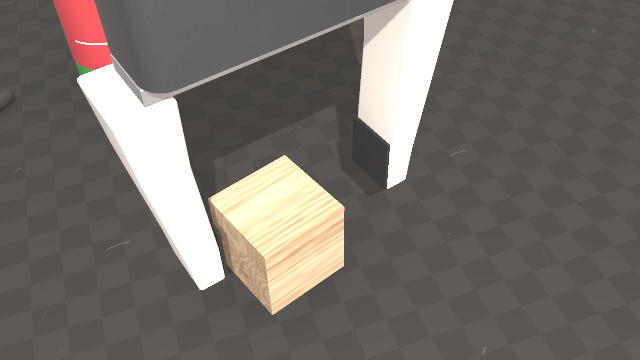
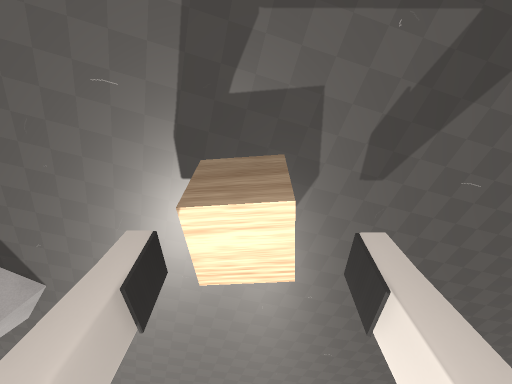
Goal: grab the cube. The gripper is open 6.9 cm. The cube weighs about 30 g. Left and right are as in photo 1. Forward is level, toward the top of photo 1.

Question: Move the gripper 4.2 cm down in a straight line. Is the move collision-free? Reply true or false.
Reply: false
